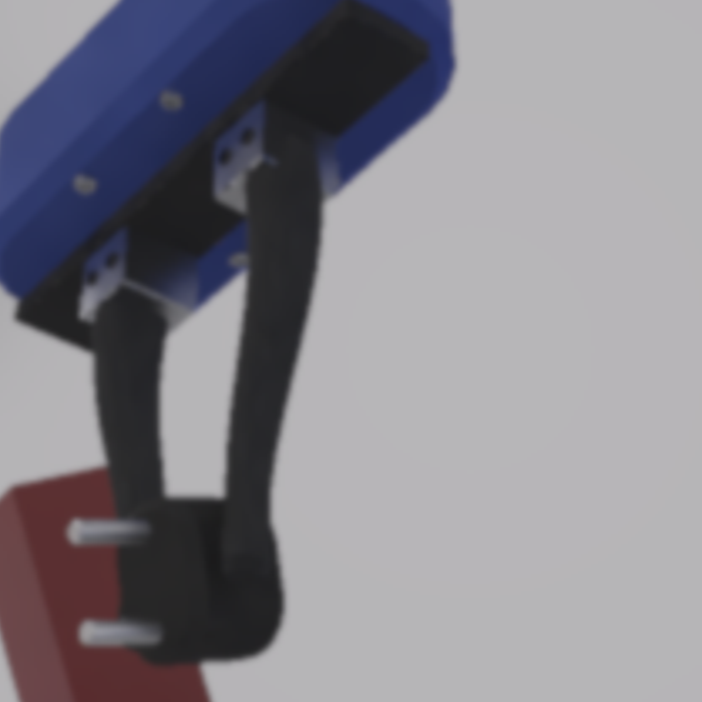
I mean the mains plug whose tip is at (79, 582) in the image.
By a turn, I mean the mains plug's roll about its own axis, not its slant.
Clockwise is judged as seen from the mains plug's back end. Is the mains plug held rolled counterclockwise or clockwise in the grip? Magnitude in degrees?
counterclockwise, 13°

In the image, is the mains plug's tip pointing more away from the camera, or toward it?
toward

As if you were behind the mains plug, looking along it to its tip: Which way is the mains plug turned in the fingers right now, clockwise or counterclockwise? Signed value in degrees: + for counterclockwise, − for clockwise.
13
